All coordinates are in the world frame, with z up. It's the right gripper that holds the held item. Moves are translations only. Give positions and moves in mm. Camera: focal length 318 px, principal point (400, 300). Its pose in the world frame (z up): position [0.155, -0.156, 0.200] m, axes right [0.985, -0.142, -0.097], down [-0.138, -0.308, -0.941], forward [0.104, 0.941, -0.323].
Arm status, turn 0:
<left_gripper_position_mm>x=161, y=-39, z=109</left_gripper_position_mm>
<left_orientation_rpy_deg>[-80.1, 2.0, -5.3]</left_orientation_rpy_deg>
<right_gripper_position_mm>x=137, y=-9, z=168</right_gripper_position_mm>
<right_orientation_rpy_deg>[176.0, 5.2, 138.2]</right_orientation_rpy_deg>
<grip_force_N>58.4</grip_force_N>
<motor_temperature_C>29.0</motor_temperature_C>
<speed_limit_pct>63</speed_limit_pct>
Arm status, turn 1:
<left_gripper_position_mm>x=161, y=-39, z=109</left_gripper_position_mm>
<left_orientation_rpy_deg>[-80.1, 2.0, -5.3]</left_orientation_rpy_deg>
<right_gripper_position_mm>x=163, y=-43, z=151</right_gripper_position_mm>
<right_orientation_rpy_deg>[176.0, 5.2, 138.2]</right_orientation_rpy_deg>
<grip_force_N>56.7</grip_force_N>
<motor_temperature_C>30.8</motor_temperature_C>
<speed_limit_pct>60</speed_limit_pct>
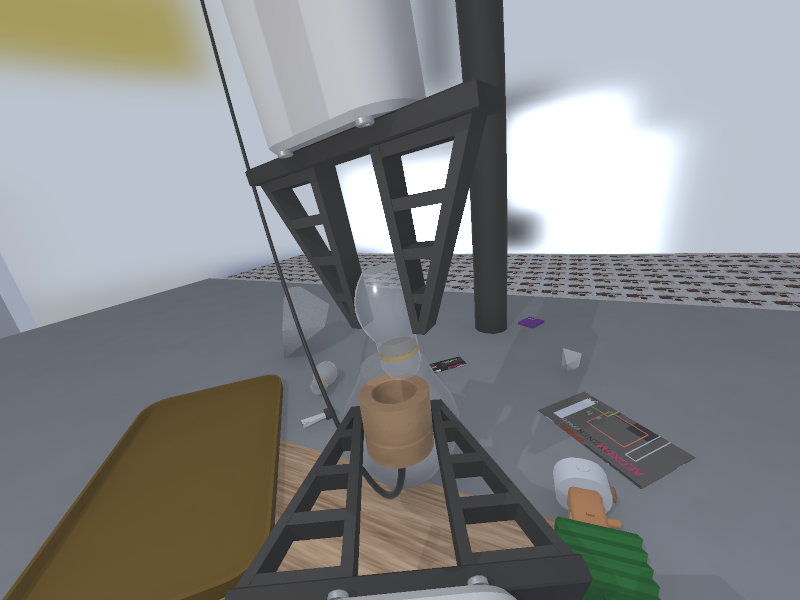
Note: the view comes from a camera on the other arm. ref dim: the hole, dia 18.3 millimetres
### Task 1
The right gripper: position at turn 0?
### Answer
x=137, y=-9, z=168
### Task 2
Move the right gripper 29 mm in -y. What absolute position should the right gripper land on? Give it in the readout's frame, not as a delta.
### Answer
x=163, y=-72, z=151
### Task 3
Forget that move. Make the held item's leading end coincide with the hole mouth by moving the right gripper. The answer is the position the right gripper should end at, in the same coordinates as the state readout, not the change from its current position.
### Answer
x=158, y=-43, z=143
